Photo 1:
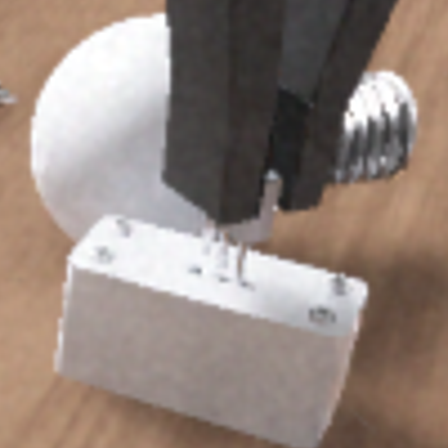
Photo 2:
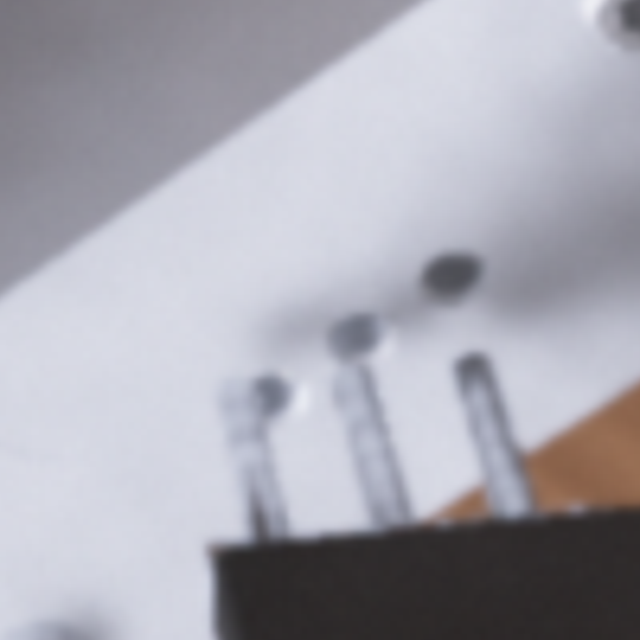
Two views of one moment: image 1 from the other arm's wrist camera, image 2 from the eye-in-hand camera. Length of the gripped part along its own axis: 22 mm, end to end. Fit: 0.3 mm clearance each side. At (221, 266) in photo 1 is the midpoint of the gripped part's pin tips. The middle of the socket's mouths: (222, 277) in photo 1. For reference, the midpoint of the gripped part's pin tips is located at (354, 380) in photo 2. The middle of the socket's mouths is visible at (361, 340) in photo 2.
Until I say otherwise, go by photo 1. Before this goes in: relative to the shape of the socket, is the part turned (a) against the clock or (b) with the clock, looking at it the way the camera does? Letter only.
b
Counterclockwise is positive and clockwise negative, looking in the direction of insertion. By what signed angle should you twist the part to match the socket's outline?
+38°
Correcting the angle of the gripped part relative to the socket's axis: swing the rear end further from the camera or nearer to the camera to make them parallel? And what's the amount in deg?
0°
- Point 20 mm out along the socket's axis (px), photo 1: (240, 183)
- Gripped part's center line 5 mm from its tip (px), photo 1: (225, 243)
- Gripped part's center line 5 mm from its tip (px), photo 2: (381, 479)
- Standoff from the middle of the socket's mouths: 2.0 mm
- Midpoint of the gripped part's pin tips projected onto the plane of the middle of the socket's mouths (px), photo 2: (343, 343)
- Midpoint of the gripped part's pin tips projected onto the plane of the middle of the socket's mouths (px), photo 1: (219, 275)
